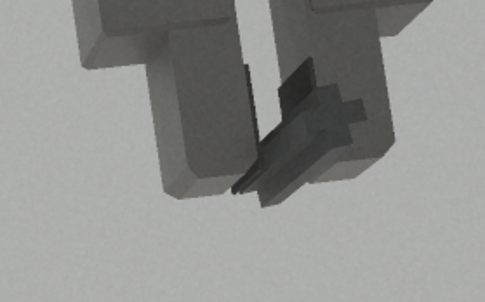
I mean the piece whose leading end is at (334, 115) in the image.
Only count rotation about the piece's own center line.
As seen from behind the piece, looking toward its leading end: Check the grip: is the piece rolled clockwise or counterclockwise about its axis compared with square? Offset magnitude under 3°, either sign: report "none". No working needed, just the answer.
clockwise

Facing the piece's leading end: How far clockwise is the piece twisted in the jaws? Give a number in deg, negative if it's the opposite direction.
-6

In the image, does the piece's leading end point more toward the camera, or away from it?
toward

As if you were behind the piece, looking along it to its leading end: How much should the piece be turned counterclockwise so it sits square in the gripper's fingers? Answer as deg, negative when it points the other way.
+6

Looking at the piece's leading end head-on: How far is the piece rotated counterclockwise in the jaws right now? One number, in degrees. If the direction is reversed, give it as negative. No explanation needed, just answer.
+6
